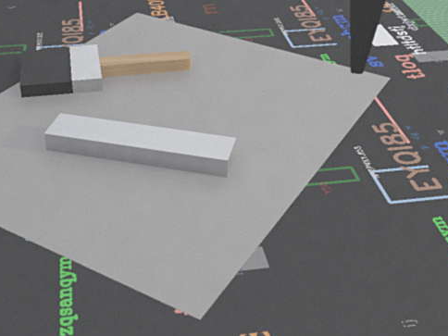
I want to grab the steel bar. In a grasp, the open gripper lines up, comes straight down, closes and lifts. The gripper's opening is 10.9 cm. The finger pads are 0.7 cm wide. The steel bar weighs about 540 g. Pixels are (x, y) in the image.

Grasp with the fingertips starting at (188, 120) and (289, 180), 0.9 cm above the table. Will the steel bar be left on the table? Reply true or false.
true
